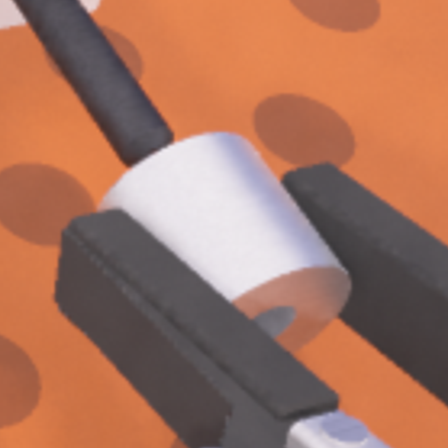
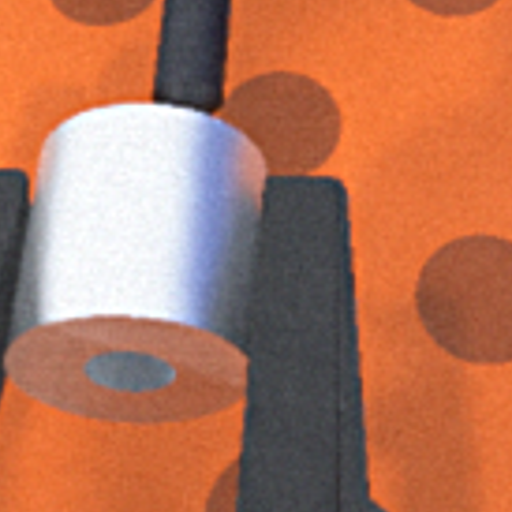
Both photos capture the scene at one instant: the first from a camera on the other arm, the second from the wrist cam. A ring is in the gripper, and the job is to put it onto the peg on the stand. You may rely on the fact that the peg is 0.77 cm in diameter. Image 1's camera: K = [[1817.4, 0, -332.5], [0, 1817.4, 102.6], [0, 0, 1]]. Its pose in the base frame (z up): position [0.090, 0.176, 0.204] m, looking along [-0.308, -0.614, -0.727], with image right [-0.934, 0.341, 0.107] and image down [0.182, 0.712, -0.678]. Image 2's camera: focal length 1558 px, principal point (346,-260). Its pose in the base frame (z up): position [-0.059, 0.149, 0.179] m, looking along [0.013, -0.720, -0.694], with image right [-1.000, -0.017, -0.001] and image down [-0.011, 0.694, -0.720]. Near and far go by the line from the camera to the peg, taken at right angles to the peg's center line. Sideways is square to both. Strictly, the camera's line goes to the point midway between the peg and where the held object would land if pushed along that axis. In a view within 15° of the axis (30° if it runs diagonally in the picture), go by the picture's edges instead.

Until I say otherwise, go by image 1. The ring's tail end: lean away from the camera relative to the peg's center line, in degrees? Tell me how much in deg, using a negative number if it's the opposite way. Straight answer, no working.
0.0
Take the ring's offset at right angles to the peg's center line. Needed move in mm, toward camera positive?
-3.0 mm
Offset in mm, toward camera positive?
3.0 mm
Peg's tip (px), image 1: (154,157)
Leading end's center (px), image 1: (171,194)
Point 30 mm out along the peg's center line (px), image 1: (281,341)
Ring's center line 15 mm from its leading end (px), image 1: (235,286)
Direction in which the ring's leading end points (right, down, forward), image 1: [-0.34, -0.71, 0.61]
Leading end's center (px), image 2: (154,165)
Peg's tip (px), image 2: (186,113)
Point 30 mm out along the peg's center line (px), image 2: (156,394)
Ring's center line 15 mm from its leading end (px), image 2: (137,305)
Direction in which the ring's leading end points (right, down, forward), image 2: [0.02, -0.69, 0.72]
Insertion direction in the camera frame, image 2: [0.02, -0.69, 0.72]
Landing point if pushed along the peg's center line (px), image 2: (161,103)
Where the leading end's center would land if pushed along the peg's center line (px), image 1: (142,151)
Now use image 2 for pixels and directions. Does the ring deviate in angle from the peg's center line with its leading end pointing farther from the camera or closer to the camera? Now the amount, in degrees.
0.0°
